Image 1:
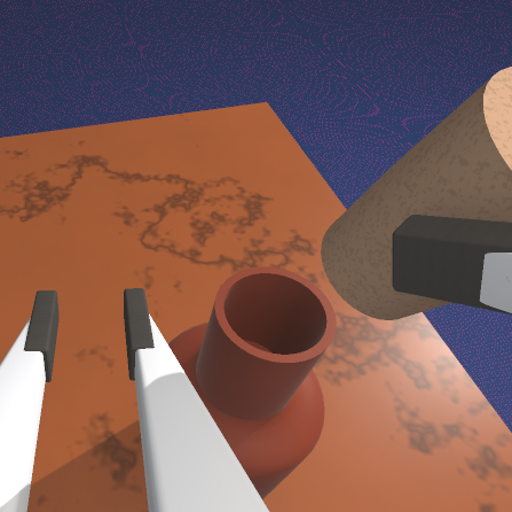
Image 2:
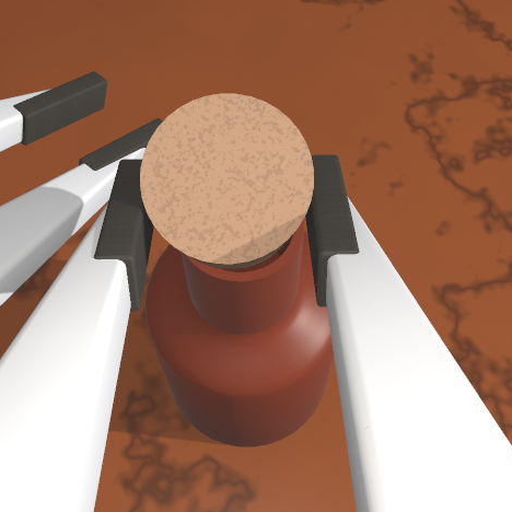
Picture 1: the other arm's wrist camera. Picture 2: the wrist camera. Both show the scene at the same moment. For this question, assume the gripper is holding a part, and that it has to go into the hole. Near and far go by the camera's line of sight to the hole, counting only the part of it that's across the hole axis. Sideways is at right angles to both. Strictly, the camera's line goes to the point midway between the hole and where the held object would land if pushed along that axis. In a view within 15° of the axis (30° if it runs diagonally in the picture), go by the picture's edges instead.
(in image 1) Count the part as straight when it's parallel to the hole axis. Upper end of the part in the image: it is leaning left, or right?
right

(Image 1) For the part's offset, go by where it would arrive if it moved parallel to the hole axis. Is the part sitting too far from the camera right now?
No

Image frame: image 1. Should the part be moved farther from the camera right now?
Yes

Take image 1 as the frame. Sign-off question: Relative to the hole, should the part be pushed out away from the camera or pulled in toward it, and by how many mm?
Out away from the camera, 4.3 mm

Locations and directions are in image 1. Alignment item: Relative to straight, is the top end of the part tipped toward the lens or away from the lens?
The top end is tipped 4.1° toward the lens.

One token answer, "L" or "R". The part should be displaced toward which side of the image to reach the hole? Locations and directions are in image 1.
L

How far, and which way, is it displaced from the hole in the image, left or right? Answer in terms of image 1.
15.2 mm right
